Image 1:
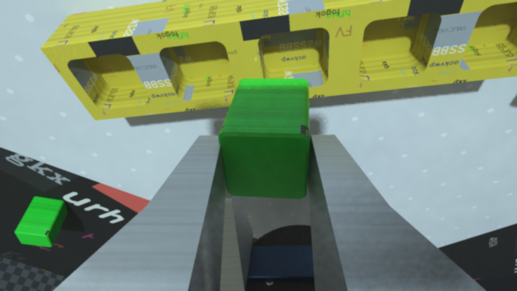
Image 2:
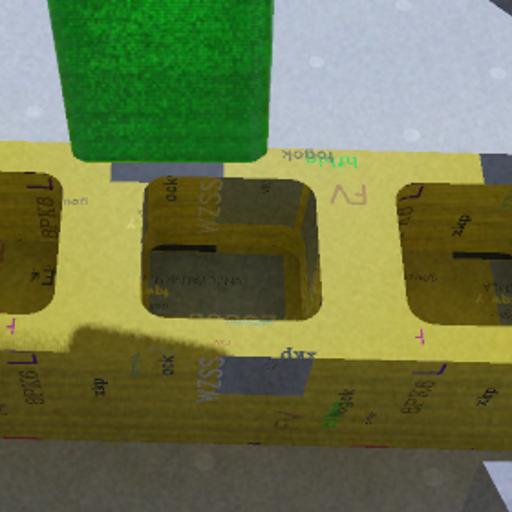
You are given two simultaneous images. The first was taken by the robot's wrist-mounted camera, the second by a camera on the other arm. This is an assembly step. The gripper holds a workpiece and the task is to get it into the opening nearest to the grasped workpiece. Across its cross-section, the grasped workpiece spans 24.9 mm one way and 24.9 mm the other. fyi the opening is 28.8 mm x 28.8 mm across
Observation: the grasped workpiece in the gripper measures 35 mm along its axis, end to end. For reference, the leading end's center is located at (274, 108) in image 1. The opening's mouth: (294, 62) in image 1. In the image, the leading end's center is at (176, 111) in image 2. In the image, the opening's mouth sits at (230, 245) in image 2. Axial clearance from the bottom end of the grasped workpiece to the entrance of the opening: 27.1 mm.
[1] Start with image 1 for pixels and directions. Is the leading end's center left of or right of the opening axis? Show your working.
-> Leading end at (274, 108), opening at (294, 62)
Gap along the axis ≈ 27.1 mm
Pushed straight in, it lands at (272, 65)
Its miss has a component of 22.2 px left
Scale that way ≈ 2.33 px/mm
Offset = 22.2 / 2.33 = 9.5 mm
Answer: Left
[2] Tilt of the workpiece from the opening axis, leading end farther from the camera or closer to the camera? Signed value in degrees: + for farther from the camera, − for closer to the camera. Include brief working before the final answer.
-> If it were straight, the workpiece would be seen about 42° from end-on
It's seen about 31° from end-on
Its rear end leans 42 - 31 = 11° closer to the camera, so its leading end points farther from the camera
Answer: 11
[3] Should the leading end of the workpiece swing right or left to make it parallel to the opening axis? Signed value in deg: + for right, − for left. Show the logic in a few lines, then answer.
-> Leading end at (274, 108)
30 mm back along its center line: (266, 159)
If it were straight, that would be at (276, 173)
The difference has a component of 8.5 px left
At about 3.27 px/mm, that's 8.5 / 3.27 = 2.6 mm
Its rear end leans asin(2.6 / 30) = 5° that way, so its leading end points right
Answer: -5
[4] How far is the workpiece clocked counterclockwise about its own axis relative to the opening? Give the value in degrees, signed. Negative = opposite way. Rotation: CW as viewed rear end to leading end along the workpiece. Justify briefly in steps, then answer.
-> Across its leading end, its midline runs from (243, 107) to (305, 108)
Matched to the opening, that would run from (244, 109) to (305, 106)
So it's rolled about 4° clockwise
Answer: -4
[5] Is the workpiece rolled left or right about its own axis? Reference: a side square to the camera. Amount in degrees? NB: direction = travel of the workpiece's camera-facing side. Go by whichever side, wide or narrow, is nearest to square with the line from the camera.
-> 9° left
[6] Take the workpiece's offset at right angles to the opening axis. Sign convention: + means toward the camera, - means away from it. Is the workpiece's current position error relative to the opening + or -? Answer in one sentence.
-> The error is -.
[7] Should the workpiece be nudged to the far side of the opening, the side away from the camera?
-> No
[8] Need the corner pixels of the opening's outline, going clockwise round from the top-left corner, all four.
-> (256, 35), (329, 26), (327, 85), (265, 91)
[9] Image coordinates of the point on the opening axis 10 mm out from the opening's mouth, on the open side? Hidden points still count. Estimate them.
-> (296, 76)
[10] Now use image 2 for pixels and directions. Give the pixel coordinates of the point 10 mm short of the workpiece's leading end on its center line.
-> (171, 36)
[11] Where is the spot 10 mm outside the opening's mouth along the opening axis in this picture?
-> (235, 201)
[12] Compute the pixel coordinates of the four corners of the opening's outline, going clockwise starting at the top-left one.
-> (144, 175), (314, 179), (323, 322), (138, 317)
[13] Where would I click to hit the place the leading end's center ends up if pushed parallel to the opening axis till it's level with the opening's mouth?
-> (171, 246)
